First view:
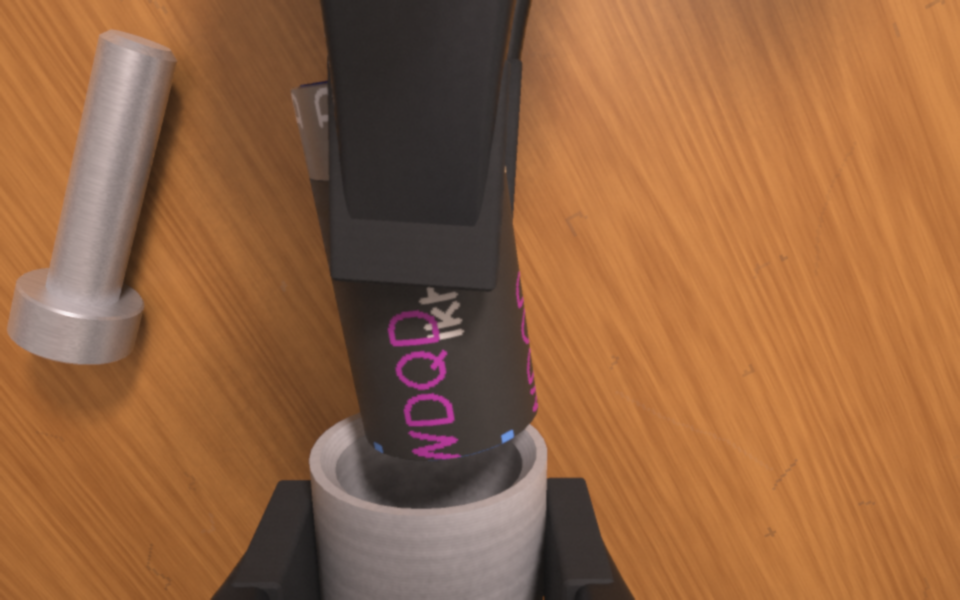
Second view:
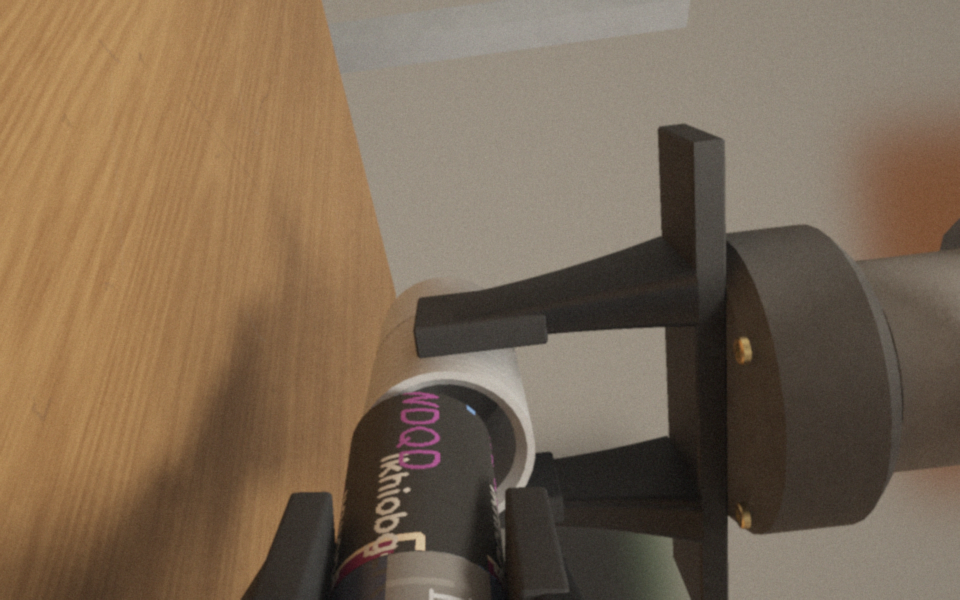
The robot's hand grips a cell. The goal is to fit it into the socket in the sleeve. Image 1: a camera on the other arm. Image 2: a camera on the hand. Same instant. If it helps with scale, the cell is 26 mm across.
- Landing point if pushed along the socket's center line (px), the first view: (452, 435)
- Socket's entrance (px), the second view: (446, 453)
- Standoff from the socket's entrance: 3.0 mm
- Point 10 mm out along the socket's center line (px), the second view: (446, 481)

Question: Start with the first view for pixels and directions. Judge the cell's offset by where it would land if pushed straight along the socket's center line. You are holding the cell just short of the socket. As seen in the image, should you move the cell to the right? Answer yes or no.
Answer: No
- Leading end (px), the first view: (451, 417)
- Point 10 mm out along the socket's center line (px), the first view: (427, 385)

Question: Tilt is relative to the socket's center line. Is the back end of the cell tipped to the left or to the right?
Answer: left

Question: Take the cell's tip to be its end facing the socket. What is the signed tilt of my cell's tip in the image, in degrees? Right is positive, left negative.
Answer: 8°
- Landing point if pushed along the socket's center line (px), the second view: (421, 441)
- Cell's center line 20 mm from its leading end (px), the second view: (420, 525)
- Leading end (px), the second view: (421, 448)
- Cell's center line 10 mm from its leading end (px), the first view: (440, 355)
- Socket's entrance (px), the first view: (429, 449)

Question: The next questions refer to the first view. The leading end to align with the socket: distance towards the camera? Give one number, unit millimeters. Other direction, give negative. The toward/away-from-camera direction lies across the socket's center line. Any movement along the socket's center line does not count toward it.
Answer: 4.1

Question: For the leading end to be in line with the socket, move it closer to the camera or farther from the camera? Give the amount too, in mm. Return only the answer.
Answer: 4.1 mm closer
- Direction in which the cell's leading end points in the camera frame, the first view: [0.15, 0.94, 0.31]

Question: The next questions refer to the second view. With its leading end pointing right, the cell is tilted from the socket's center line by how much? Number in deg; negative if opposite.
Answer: -1
